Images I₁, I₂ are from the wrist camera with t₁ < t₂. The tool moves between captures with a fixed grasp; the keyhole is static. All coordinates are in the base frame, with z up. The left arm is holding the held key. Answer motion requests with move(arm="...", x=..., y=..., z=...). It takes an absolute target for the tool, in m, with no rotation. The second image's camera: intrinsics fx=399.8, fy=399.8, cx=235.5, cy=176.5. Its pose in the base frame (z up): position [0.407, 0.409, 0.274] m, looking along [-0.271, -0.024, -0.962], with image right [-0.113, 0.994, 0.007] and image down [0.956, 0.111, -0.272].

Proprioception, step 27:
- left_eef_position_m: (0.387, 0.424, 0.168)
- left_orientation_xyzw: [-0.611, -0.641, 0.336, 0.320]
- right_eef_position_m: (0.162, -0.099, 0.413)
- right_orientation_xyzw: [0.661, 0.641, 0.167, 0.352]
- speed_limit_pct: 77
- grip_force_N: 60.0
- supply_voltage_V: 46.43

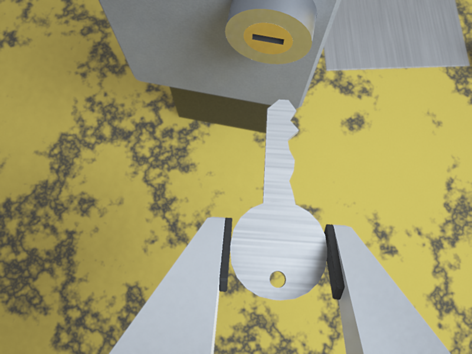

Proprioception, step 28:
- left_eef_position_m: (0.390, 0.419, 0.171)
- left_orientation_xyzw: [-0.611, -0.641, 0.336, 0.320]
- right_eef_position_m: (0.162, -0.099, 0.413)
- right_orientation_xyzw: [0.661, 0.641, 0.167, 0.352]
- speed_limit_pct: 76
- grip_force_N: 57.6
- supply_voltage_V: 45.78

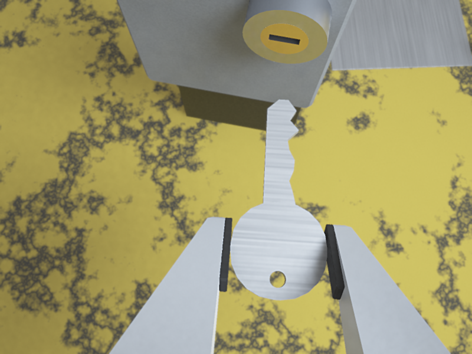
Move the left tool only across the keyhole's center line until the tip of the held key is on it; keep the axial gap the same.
move(arm="left", x=0.390, y=0.416, z=0.167)
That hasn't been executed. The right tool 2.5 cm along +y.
move(arm="right", x=0.162, y=-0.074, z=0.413)
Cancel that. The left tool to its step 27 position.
move(arm="left", x=0.387, y=0.424, z=0.168)
